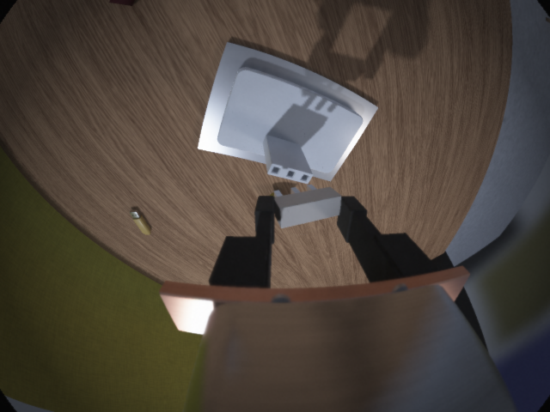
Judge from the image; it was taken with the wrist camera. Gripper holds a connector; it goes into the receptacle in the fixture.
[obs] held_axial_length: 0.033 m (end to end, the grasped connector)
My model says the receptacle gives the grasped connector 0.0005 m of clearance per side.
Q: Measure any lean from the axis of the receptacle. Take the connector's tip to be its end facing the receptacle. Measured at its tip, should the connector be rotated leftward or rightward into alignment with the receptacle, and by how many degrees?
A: Rightward, 12°
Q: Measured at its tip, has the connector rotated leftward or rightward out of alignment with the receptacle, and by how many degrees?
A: Leftward, 12°
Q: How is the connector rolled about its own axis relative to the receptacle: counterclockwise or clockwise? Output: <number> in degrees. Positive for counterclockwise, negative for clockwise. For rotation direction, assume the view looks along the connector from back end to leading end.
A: 23
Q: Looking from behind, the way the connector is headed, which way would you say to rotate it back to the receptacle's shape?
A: Clockwise.
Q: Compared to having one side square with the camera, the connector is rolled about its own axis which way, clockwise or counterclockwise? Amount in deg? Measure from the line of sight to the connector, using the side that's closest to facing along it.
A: clockwise, 34 degrees
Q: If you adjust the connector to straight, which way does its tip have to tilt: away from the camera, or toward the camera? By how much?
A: Toward the camera, 16 degrees
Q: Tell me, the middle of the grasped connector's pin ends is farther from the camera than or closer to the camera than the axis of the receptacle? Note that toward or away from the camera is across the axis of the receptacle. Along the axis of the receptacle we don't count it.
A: farther
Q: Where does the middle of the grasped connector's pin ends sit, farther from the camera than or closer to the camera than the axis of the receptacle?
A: farther
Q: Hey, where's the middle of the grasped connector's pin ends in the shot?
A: (293, 189)
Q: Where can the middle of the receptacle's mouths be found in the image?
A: (291, 174)
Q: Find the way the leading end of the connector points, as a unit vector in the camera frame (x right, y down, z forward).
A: [-0.26, -0.44, 0.86]
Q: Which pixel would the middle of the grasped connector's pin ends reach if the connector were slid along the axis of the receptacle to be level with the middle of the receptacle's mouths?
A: (289, 177)
